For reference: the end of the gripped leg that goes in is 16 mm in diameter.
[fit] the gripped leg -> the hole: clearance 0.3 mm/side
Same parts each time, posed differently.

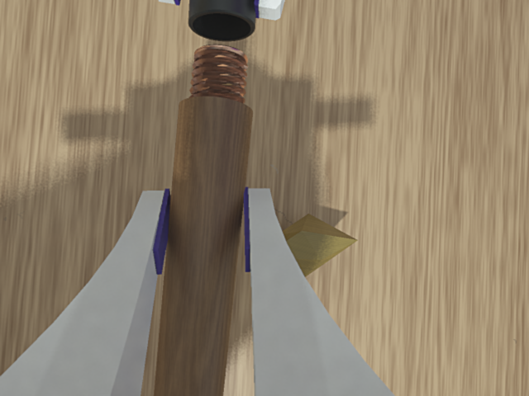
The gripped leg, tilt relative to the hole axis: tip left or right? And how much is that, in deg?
Right, 3°
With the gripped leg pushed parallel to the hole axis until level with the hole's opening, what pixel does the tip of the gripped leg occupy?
x=222, y=31
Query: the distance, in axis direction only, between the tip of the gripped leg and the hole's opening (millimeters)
7.5 mm

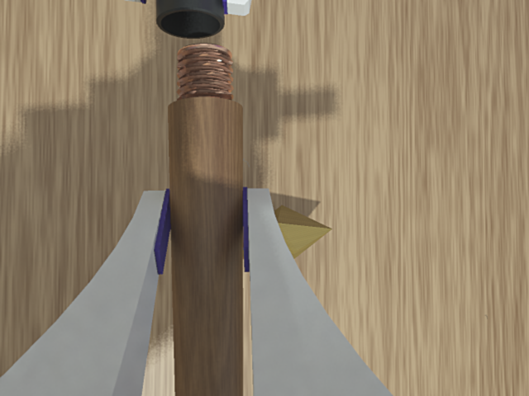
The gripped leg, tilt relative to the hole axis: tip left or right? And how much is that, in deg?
0°
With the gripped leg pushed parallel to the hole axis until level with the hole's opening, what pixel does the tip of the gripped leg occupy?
x=204, y=28
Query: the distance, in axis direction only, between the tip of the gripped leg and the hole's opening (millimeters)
7.6 mm

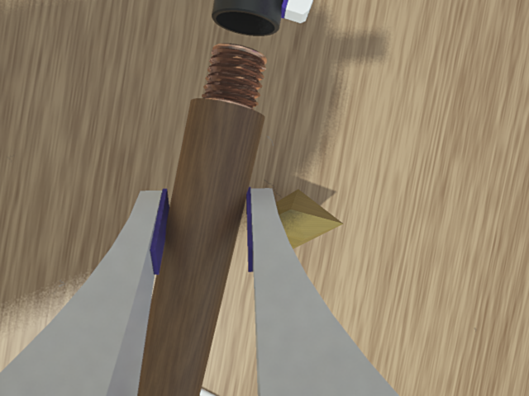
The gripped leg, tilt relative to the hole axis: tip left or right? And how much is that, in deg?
Right, 3°
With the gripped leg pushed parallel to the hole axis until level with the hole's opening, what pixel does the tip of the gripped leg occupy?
x=244, y=23
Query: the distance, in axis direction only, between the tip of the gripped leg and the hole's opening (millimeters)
8.4 mm

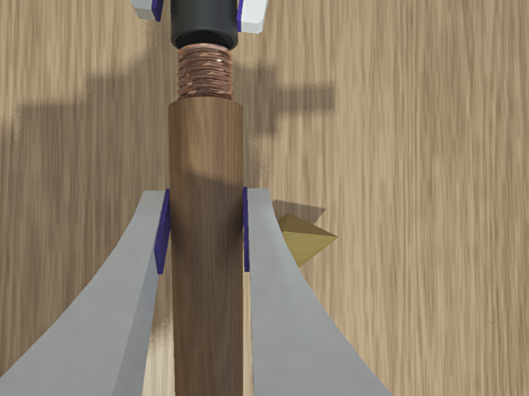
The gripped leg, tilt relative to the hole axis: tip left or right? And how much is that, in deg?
0°
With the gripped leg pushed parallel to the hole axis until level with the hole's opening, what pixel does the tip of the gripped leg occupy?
x=204, y=43
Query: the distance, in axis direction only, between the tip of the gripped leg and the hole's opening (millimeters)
3.1 mm

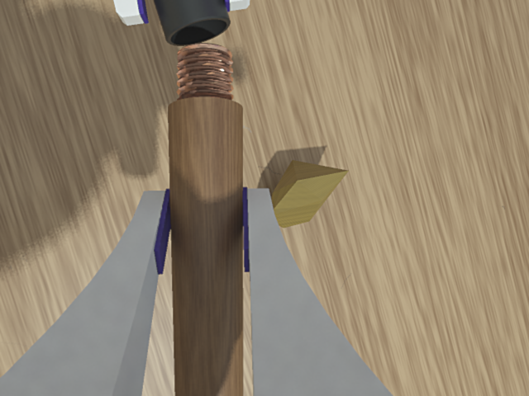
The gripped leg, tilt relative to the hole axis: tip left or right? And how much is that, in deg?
Right, 16°
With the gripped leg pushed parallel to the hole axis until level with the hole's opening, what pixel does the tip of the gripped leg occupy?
x=198, y=32
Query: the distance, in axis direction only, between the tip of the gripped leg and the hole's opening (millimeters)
6.2 mm

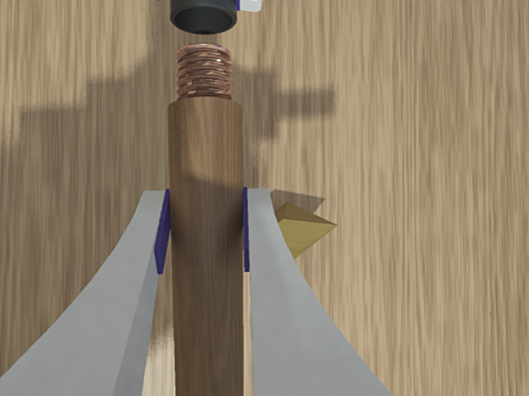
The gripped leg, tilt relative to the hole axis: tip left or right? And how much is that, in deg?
0°
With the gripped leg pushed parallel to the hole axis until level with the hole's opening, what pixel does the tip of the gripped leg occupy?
x=204, y=21
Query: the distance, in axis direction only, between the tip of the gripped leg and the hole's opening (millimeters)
9.7 mm

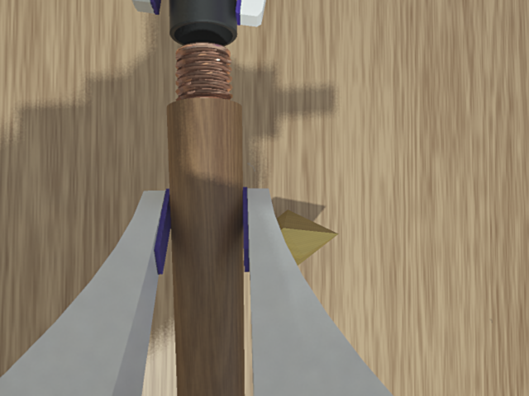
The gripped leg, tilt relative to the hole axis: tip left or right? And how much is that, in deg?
Left, 1°
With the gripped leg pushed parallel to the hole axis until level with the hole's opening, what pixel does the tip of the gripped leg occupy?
x=203, y=35
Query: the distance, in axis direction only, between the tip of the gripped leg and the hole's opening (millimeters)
4.9 mm
